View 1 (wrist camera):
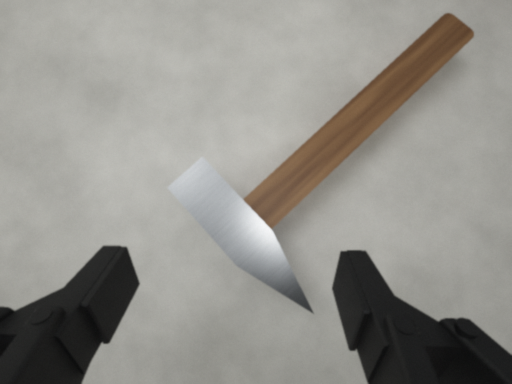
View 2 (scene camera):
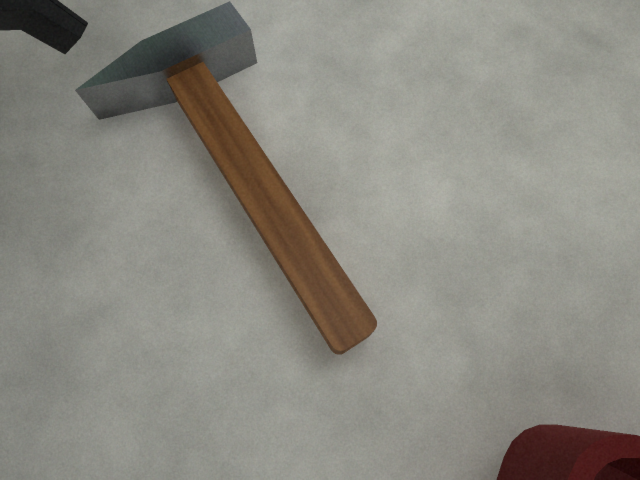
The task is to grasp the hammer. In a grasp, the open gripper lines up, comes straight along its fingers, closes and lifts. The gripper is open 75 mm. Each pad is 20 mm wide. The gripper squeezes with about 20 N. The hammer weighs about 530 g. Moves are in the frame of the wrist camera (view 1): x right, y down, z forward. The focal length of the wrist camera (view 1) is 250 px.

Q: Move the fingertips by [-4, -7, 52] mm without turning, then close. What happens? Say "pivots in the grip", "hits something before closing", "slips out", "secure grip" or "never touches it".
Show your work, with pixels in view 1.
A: Open fingertips: [171, 227] and [300, 229]
Their height above the table: 22 mm
Way in: clear.
The fingers overlap it by 15 mm from their tips.
Width at the pads: 49 mm
Once gripped, the pads press on it about 25° from head-on.
Weight: about 530 g
Center of mass: [250, 214]
That's more twist than the pads can resist.
Answer: pivots in the grip

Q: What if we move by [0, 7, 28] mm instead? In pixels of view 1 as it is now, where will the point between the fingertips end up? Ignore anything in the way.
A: [239, 264]

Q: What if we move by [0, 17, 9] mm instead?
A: [236, 300]

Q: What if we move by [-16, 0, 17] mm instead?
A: [201, 255]

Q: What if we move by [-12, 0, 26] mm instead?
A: [213, 251]
